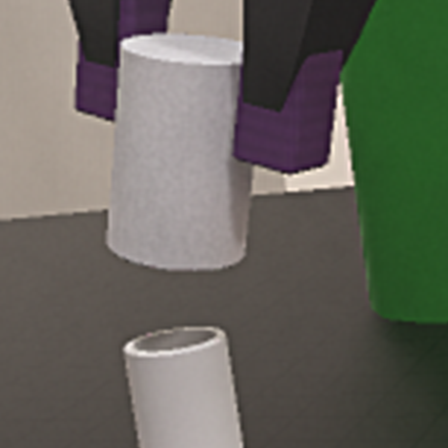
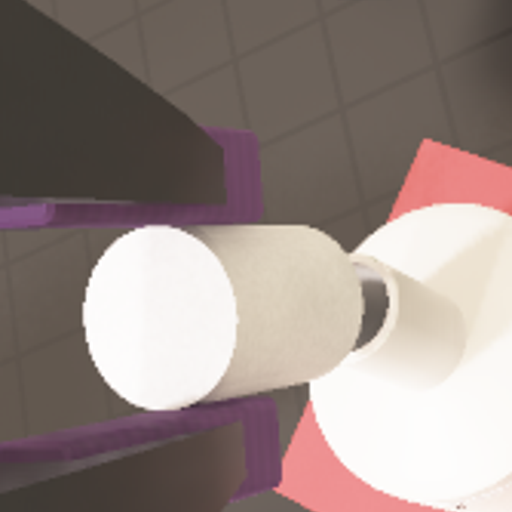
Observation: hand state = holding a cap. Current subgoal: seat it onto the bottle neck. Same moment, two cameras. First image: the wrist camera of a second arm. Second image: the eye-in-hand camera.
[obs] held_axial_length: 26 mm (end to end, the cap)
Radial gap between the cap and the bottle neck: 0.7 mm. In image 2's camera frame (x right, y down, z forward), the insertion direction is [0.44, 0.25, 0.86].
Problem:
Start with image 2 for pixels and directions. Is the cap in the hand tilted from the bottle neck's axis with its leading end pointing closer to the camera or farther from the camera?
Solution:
Farther

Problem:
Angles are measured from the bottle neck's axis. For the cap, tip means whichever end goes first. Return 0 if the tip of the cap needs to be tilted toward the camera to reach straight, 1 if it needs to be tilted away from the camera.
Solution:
0

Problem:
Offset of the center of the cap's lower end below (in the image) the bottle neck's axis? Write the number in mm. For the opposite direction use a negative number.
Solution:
2

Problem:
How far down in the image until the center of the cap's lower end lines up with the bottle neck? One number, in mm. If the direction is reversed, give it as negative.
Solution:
-2

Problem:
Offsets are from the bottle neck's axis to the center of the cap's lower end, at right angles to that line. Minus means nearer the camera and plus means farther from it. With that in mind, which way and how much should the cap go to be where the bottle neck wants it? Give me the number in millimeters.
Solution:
+1 mm

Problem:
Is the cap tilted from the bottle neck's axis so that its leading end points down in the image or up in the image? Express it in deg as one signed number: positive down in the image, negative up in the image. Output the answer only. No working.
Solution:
-15

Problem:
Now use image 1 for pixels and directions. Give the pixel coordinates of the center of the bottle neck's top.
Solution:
(174, 339)

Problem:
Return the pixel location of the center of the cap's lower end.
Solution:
(175, 248)

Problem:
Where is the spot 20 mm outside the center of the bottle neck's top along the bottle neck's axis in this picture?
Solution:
(150, 191)

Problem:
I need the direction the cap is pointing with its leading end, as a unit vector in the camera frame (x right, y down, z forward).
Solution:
[-0.05, 0.94, 0.34]

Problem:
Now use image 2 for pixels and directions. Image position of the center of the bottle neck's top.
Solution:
(348, 307)

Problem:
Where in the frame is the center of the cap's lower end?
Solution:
(294, 303)

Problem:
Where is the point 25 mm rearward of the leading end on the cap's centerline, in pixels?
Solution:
(165, 317)

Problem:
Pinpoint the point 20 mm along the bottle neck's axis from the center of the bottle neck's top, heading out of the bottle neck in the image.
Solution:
(257, 264)

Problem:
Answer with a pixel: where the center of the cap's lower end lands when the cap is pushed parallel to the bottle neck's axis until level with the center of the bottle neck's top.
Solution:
(348, 327)

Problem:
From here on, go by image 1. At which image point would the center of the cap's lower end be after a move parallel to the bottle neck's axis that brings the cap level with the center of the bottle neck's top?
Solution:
(189, 340)
